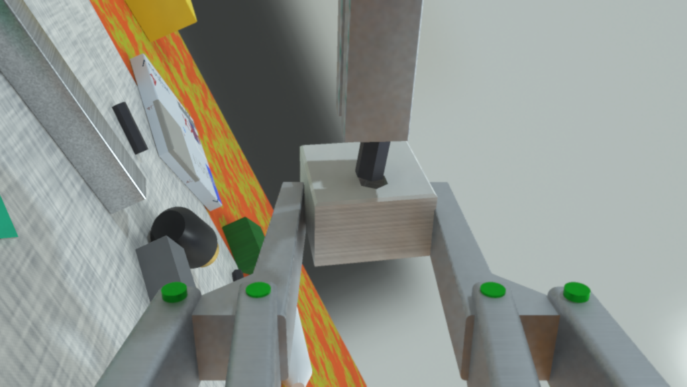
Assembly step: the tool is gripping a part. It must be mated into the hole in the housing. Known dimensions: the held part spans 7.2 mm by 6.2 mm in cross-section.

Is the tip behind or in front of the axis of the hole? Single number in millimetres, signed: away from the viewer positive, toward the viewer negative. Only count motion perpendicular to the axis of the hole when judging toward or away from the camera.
0.5

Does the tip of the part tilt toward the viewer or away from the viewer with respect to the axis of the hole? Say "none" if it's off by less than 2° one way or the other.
toward

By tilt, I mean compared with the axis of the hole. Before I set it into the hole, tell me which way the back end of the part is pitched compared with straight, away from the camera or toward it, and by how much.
Away from the camera by 8°

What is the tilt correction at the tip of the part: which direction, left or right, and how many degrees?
Right, 7°
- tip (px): (368, 175)
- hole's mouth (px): (373, 180)
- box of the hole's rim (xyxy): [358, 172, 387, 188]
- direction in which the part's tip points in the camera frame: [-0.16, 0.89, 0.42]
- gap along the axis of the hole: 1.2 mm
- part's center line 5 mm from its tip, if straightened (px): (369, 157)
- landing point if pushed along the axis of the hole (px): (368, 179)
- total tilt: 11°
